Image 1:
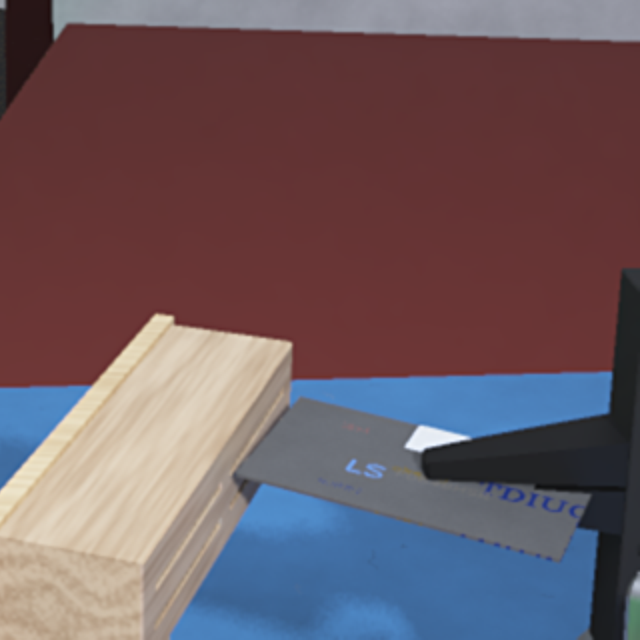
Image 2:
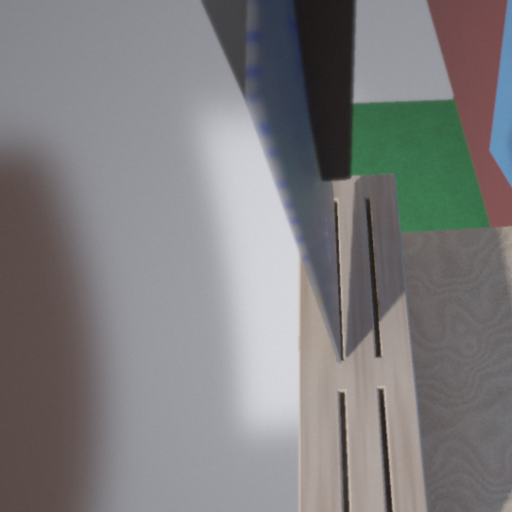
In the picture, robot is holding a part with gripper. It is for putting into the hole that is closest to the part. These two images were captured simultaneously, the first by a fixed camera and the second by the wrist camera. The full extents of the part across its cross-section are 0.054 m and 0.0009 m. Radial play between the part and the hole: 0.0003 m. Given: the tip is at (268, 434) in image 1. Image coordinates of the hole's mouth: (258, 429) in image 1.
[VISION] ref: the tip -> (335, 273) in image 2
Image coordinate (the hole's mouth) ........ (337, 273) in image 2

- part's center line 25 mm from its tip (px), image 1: (355, 456)
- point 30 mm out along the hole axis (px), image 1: (364, 446)
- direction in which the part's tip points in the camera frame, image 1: [-0.89, -0.18, 0.42]
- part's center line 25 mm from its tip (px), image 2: (327, 226)
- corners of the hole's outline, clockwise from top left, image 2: (332, 201), (337, 201), (343, 356), (337, 356)
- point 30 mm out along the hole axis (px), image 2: (319, 208)
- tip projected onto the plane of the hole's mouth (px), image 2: (337, 279)
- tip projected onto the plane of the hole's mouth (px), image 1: (256, 432)

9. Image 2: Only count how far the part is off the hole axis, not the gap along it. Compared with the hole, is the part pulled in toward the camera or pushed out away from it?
Pulled in

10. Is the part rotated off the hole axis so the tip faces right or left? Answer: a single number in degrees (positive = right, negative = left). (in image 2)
-2

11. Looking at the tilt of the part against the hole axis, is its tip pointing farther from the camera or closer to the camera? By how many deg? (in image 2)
5 degrees farther
